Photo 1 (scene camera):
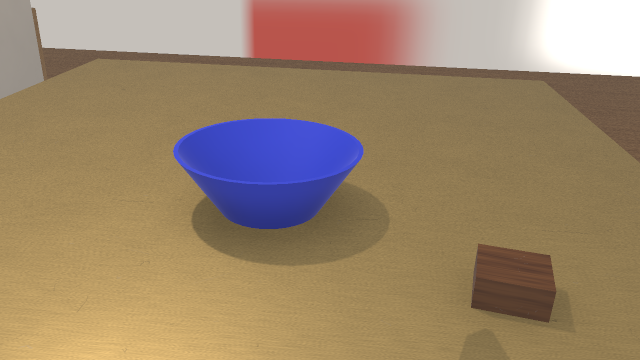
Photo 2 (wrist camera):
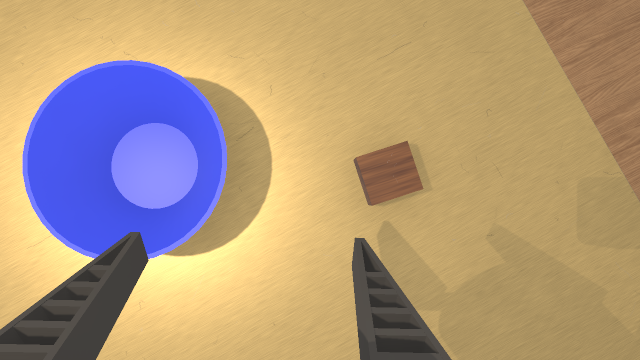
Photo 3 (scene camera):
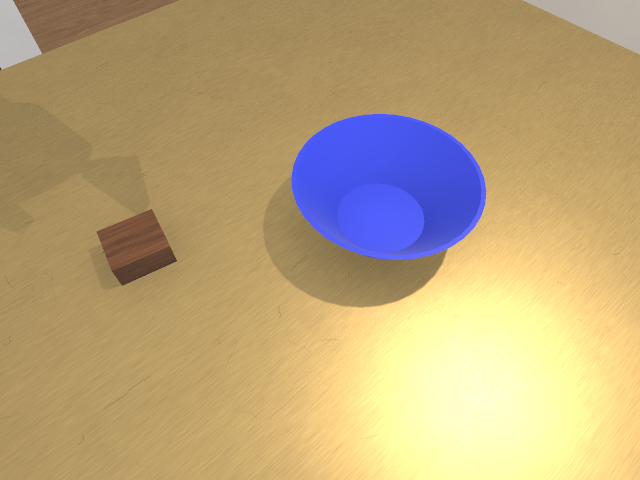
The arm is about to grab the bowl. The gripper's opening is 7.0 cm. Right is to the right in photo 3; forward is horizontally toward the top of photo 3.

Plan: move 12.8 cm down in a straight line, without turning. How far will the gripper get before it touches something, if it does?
All the way
